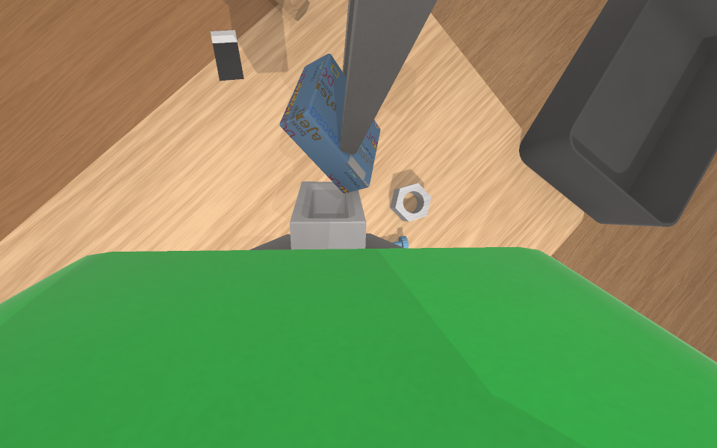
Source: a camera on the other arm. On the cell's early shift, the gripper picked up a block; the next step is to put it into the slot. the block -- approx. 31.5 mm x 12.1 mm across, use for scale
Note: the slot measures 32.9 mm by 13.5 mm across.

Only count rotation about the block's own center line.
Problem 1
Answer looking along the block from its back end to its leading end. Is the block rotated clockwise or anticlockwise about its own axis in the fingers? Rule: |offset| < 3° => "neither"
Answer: clockwise

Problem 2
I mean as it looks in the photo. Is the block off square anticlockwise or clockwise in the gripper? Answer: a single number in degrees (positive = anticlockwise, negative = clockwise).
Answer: -30

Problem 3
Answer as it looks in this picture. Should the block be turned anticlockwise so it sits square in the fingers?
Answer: yes
